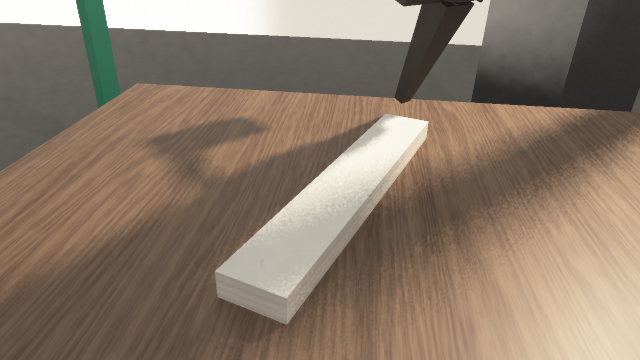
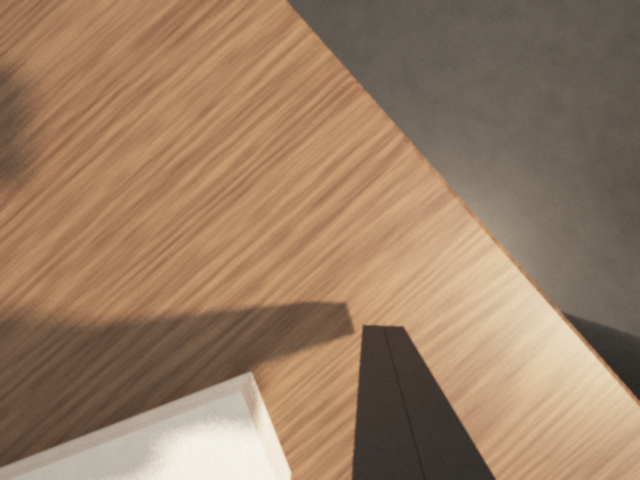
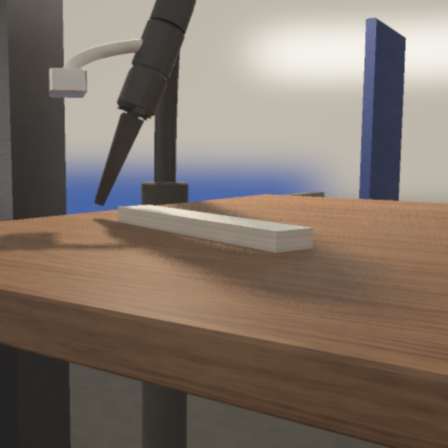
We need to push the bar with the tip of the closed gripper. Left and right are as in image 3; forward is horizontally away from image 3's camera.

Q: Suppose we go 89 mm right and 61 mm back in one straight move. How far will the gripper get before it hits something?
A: About 42 mm
